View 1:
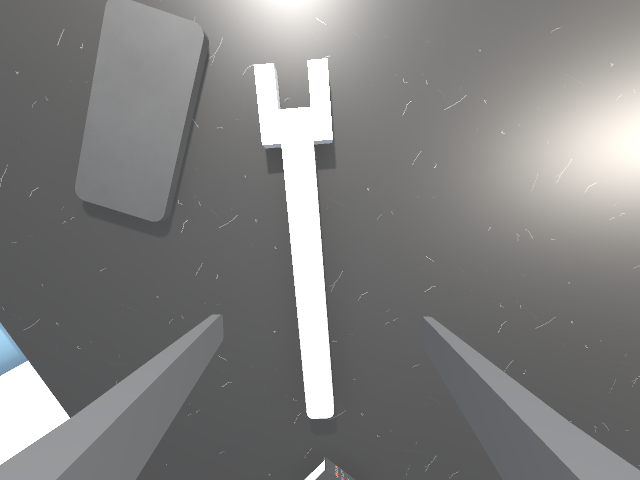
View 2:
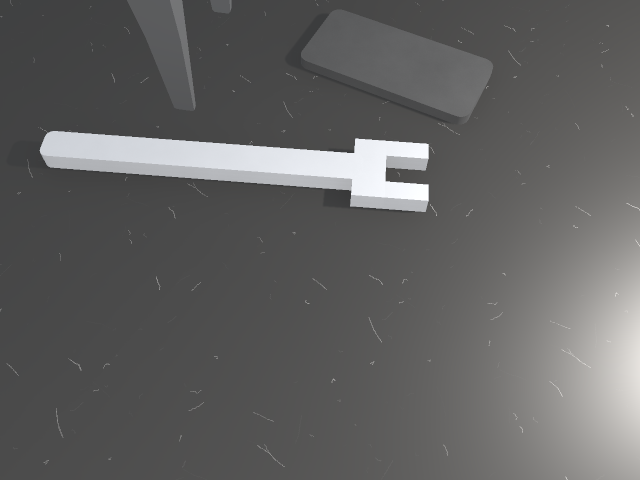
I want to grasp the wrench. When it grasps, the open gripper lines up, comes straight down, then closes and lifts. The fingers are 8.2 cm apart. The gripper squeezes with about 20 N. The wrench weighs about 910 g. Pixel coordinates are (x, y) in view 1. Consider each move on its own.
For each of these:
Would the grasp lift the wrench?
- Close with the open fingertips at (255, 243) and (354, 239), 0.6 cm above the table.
Yes.
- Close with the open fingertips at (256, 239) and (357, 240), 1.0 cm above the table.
Yes.
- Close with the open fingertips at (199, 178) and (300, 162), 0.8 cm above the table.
No.
